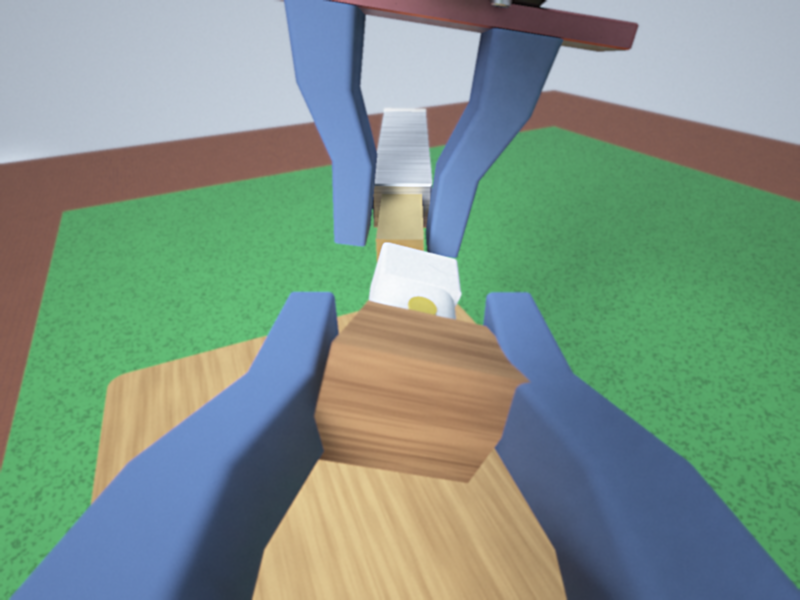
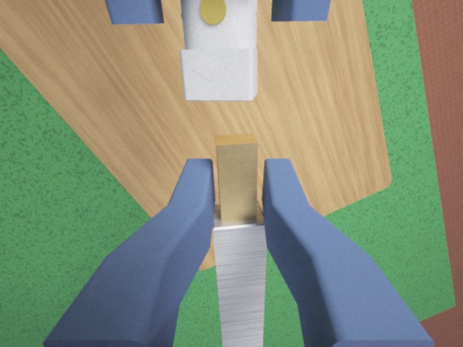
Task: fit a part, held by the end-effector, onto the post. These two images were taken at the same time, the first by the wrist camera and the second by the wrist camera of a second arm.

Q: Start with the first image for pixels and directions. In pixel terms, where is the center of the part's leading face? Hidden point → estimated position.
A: (413, 274)
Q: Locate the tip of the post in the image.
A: (400, 254)
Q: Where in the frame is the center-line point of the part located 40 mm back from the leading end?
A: (411, 402)
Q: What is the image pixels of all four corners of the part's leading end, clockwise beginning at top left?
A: (383, 241), (458, 259), (439, 304), (370, 289)
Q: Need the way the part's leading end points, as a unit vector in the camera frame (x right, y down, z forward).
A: [0.01, -0.64, 0.77]
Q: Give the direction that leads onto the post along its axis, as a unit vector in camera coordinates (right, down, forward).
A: [0.00, -0.61, 0.79]
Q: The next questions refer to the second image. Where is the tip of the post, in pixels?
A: (235, 139)
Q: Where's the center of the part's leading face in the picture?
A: (223, 96)
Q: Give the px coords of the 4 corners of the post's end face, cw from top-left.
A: (215, 135), (252, 133), (257, 142), (216, 145)
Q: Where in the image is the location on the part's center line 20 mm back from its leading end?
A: (219, 18)
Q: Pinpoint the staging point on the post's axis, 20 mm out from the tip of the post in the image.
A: (233, 74)
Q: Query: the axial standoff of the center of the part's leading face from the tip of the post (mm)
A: 14.3 mm
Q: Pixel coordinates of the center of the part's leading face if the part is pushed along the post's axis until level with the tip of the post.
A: (225, 142)
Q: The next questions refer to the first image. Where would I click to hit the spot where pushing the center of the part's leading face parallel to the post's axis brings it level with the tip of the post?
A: (412, 246)
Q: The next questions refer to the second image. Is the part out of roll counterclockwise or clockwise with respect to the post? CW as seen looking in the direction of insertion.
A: clockwise
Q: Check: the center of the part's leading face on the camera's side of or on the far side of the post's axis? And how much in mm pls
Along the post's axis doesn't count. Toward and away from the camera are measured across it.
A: camera's side, 2.9 mm
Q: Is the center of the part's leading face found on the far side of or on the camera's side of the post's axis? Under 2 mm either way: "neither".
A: camera's side
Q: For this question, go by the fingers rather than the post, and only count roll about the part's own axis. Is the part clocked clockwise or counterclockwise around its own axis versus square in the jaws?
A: clockwise
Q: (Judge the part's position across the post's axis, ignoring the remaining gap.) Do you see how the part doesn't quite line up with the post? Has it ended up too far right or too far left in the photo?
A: It's ended up too far left.
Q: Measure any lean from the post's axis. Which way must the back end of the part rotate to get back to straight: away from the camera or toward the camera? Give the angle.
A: Toward the camera, 2°
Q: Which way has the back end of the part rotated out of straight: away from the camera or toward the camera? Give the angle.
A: Away from the camera, 2°
